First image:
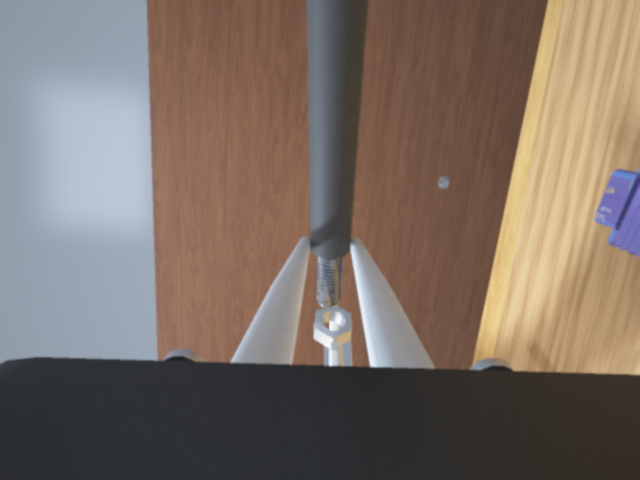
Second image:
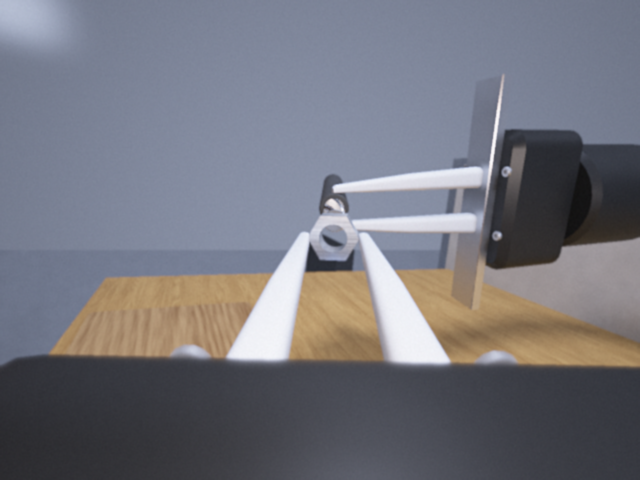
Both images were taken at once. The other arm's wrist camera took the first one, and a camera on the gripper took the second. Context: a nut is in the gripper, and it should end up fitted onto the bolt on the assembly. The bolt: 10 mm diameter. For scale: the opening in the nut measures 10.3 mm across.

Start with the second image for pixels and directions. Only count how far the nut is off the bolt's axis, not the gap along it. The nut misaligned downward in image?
Yes
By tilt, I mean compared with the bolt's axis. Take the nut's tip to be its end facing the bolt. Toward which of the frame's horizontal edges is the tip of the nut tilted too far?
Toward the bottom edge
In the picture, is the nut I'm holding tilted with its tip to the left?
No
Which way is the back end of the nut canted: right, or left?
It's canted left.
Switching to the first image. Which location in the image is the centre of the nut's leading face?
(333, 320)
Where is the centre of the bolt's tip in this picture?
(328, 299)
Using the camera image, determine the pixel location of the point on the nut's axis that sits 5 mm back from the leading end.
(332, 326)
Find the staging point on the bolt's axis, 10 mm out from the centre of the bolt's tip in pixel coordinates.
(328, 315)
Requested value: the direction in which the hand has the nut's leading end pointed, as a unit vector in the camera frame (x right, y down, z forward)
[0.07, -0.74, -0.67]
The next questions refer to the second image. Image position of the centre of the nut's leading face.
(335, 234)
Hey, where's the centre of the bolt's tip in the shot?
(334, 220)
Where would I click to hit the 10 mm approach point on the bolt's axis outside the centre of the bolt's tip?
(334, 226)
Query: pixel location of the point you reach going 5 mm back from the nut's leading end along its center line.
(334, 236)
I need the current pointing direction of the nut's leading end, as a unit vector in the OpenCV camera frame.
[0.14, -0.21, 0.97]
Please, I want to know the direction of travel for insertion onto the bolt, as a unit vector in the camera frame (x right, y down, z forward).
[0.03, -0.28, 0.96]
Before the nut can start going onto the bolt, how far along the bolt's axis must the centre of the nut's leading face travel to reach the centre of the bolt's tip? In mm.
12.7 mm
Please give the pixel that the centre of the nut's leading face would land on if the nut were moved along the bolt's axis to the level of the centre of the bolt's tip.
(334, 226)
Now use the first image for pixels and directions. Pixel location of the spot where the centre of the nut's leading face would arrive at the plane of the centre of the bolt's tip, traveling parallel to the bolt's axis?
(334, 300)
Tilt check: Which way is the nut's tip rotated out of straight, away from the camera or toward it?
The tip is rotated 5.9° toward the camera.
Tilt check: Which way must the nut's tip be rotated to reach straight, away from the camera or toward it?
The tip must be rotated 5.9° away from the camera.
